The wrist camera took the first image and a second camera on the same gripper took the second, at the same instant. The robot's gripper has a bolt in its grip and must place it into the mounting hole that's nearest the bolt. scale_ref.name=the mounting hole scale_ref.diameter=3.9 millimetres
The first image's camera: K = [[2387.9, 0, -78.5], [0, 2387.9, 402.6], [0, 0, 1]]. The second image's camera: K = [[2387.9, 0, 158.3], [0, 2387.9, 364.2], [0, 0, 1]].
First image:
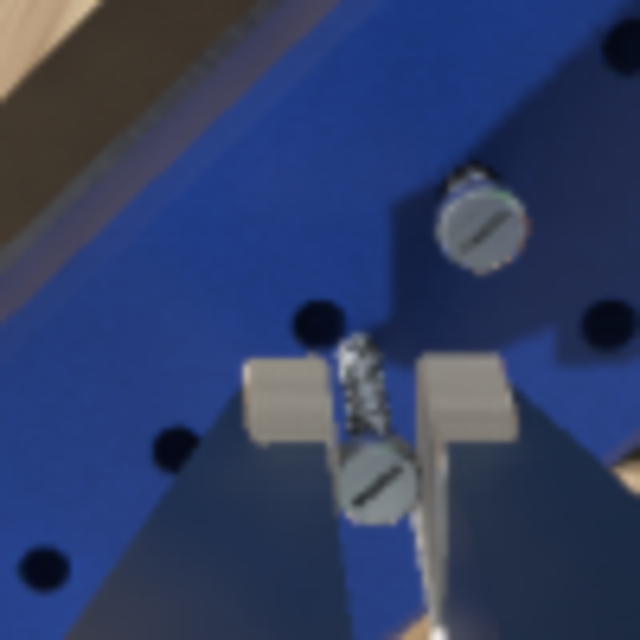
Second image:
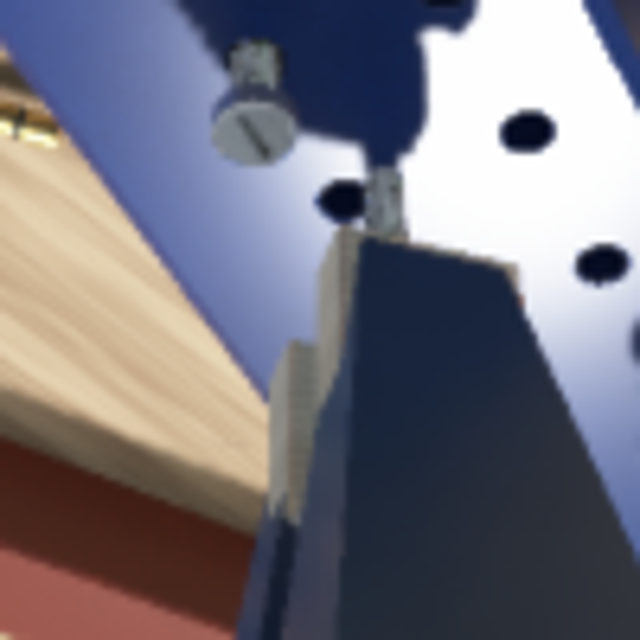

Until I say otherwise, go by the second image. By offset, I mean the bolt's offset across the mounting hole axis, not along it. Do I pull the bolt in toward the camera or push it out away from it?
Push it out away from the camera, 1.8 mm.

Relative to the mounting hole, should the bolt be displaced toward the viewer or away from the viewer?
Away from the viewer

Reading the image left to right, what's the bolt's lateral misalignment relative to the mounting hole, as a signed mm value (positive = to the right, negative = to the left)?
+2.9 mm

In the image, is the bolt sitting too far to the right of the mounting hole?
Yes
